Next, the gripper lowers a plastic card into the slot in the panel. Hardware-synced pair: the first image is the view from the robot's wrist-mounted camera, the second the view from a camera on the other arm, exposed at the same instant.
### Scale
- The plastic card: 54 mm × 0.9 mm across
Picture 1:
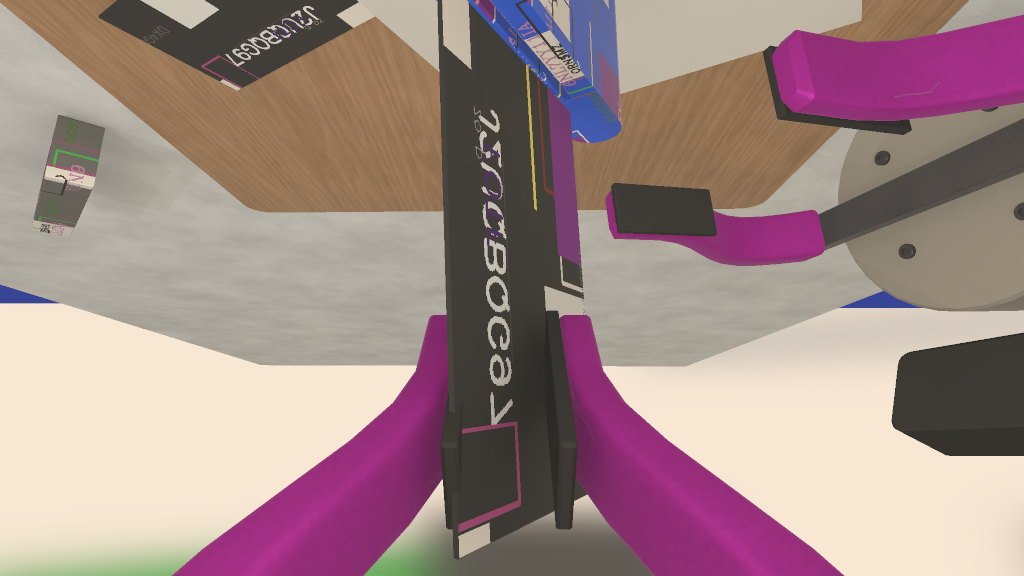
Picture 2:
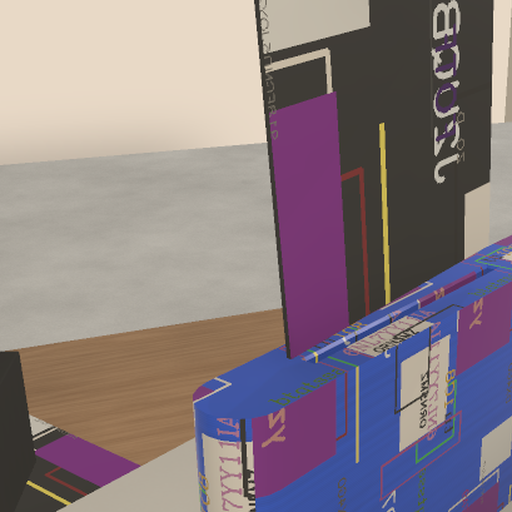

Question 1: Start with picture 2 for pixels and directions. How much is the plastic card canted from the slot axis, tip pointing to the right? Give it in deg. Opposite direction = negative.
+2.5

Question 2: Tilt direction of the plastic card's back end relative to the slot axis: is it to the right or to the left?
left

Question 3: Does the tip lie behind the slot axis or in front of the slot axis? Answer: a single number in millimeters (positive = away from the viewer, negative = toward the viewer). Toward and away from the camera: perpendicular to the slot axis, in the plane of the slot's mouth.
-2.8

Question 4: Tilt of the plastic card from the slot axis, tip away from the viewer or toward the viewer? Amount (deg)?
away, 4.4°

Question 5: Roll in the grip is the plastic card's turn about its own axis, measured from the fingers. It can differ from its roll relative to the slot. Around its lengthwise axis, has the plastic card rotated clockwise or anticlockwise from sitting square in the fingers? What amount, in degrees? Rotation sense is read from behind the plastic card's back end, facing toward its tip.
anticlockwise, 27.5°
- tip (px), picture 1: x=517, y=56
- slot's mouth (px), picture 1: x=509, y=31
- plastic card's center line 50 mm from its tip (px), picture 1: x=531, y=307
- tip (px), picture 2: x=398, y=296
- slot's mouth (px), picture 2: x=411, y=307
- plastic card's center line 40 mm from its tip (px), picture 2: x=392, y=56
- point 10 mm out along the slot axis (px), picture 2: x=412, y=253
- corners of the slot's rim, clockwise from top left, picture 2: x=307, y=357, x=485, y=266, x=494, y=268, x=316, y=360
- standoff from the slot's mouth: 3.2 mm
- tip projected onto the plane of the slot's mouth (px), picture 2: x=398, y=313
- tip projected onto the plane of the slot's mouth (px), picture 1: x=517, y=42
